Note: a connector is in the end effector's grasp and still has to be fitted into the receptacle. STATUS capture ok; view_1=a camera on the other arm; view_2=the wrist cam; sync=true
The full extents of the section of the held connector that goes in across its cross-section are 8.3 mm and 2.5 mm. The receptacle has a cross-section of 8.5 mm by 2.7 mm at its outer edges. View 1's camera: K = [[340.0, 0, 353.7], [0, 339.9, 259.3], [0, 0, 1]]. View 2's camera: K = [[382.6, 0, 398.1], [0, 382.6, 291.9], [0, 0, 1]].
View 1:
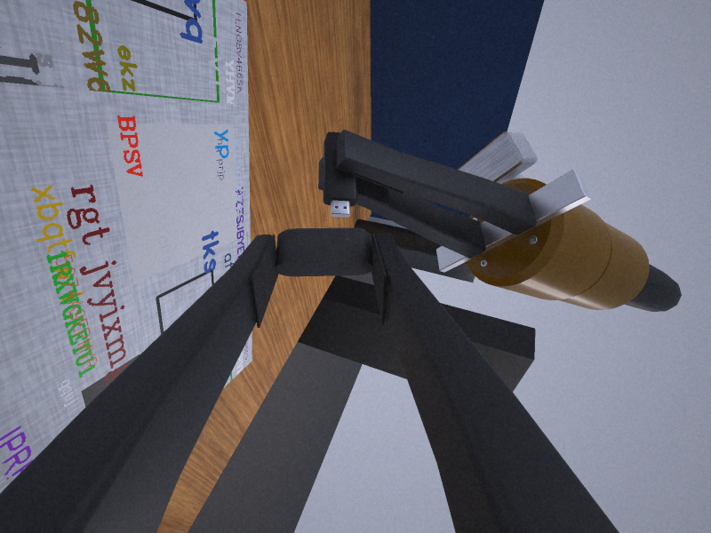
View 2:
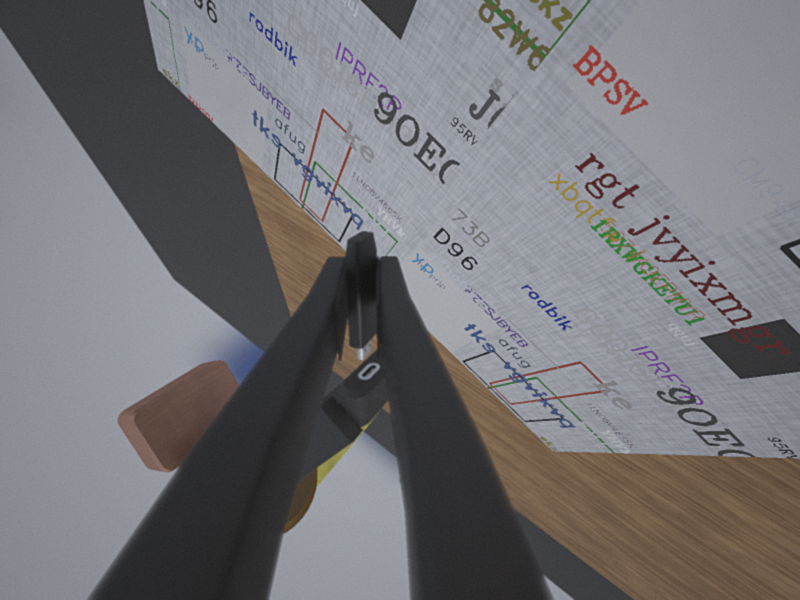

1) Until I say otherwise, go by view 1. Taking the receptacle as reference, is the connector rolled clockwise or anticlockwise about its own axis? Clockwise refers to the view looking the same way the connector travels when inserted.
anticlockwise
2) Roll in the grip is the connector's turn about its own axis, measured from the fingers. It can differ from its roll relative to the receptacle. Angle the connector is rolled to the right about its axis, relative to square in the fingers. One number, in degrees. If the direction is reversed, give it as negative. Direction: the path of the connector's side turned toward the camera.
-24
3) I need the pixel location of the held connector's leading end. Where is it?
(340, 215)
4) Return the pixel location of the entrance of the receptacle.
(334, 234)
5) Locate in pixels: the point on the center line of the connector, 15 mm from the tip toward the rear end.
(340, 187)
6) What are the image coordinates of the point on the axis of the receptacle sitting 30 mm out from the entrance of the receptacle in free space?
(334, 177)
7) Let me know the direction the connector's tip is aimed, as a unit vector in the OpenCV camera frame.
[0.03, 0.89, -0.45]
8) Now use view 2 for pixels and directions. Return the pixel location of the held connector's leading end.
(364, 354)
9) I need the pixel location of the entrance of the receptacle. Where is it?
(369, 371)
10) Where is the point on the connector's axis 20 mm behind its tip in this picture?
(363, 306)
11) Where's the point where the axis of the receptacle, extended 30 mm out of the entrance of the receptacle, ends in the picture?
(367, 301)
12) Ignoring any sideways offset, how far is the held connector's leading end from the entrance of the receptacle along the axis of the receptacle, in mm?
9.1 mm
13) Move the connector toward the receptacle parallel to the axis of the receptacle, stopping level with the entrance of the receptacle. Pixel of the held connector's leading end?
(365, 374)
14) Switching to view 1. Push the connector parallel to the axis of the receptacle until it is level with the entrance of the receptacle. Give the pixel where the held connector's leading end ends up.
(340, 234)
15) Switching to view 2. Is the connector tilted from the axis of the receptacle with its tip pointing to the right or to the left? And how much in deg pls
0°
